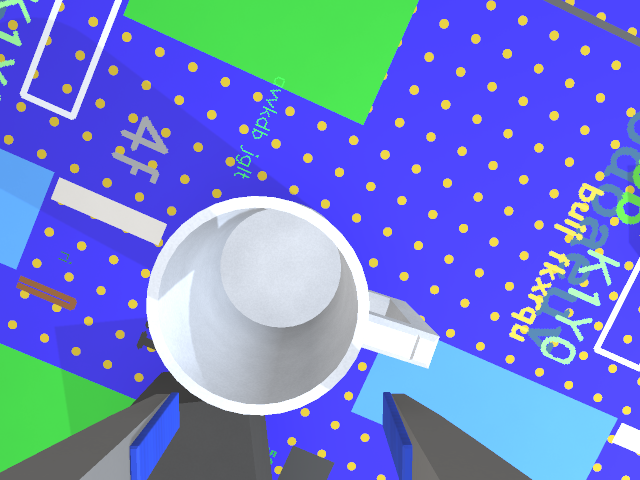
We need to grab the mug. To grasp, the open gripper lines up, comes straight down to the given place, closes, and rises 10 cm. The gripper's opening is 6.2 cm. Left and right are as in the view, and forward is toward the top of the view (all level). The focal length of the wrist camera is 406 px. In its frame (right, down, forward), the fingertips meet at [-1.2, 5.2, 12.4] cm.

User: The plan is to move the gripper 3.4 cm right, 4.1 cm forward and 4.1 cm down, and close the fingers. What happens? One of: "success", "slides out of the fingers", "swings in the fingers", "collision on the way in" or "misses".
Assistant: success
